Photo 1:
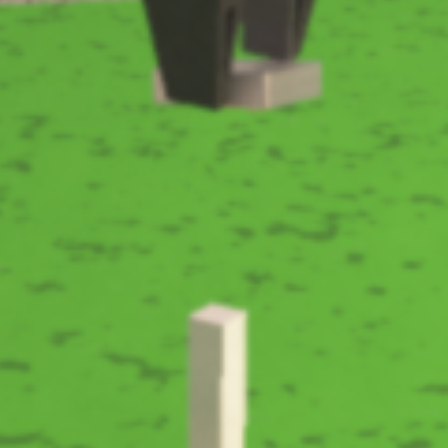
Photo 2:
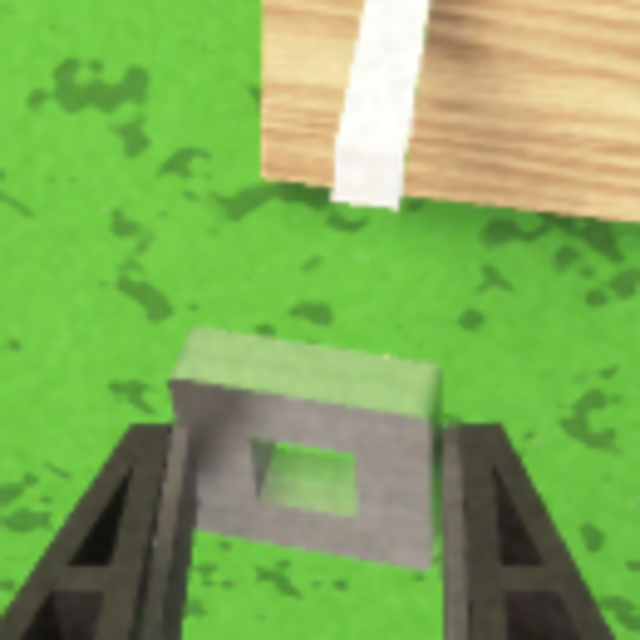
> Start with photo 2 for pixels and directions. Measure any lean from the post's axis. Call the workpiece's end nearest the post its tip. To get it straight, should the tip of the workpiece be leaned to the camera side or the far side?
Lean it 6° to the far side.
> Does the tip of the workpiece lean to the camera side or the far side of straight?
It leans to the camera side, by 6°.
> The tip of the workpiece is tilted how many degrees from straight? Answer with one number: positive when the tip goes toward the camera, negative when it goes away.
+6°
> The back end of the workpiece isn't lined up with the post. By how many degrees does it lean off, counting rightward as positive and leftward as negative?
-6°
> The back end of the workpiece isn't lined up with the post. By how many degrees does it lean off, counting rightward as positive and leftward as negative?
-6°
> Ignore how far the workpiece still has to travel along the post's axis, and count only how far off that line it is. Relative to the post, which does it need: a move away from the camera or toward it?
away
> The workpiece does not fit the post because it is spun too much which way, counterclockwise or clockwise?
counterclockwise
